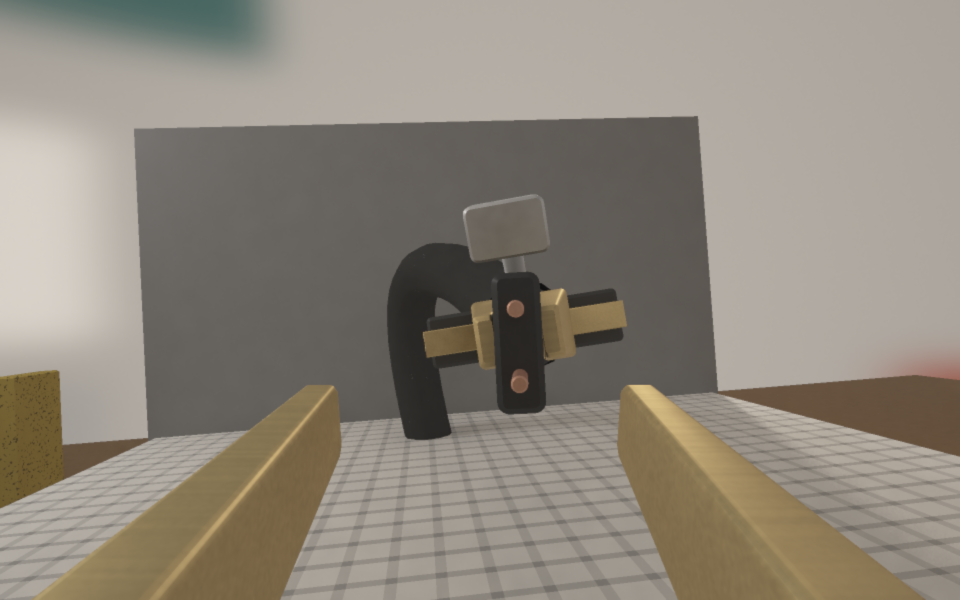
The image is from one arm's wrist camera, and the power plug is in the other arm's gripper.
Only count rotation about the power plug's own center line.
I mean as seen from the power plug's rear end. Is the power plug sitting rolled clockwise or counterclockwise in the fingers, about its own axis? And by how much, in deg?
counterclockwise, 6°
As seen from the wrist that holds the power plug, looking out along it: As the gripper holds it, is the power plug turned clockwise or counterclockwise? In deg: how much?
counterclockwise, 6°
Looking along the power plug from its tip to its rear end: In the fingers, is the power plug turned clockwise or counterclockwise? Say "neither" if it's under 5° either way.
clockwise
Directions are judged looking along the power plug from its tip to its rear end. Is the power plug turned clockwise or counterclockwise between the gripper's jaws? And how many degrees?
clockwise, 6°
